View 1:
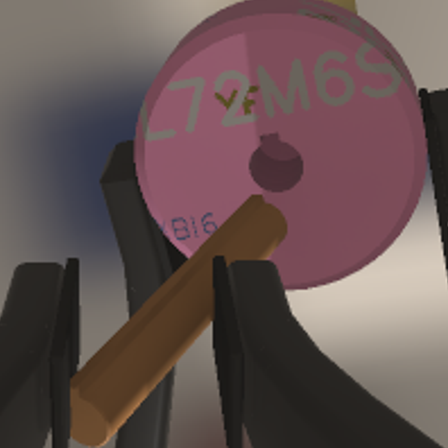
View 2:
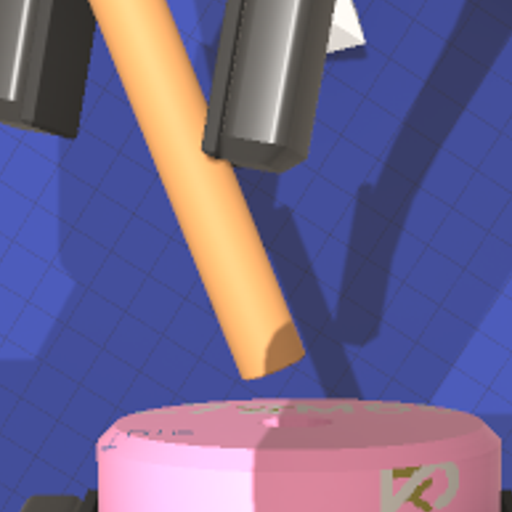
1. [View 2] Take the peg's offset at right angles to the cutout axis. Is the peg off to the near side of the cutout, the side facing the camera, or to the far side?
near
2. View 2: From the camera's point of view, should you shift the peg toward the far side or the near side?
The far side
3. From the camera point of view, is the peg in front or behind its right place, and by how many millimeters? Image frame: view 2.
In front, 6 mm
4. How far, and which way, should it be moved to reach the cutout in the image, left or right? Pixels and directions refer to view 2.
2 mm right
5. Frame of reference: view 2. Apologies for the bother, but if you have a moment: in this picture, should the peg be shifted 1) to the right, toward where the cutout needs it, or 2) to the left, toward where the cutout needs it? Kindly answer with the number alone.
1
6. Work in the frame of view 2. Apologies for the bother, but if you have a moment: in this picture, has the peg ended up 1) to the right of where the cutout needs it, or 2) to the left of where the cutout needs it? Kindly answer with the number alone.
2
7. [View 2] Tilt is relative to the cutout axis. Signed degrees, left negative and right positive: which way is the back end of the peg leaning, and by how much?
-21°
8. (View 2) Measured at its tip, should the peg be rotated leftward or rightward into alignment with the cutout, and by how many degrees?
Leftward, 21°
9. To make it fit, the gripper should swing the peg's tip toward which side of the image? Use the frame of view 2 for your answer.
Left
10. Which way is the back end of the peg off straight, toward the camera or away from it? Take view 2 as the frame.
Toward the camera, by 4°.
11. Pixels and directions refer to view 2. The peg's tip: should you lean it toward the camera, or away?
toward
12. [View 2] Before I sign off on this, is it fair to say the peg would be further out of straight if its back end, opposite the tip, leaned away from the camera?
No
